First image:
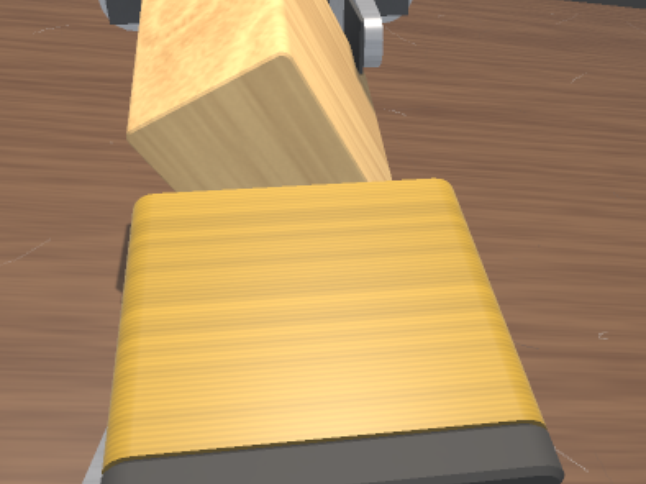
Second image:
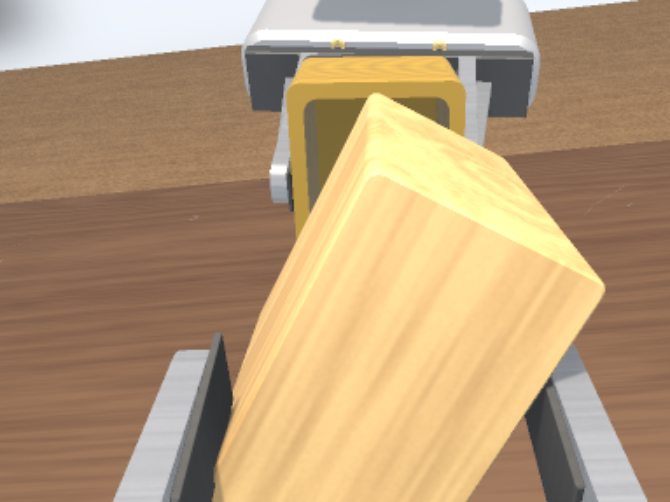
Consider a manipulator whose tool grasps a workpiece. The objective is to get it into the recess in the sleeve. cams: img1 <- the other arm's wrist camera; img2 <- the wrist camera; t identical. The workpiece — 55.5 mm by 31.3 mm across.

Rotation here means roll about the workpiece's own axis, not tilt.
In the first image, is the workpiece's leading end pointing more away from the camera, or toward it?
Toward
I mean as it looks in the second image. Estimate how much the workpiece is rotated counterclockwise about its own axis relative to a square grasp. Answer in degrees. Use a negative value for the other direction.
-28
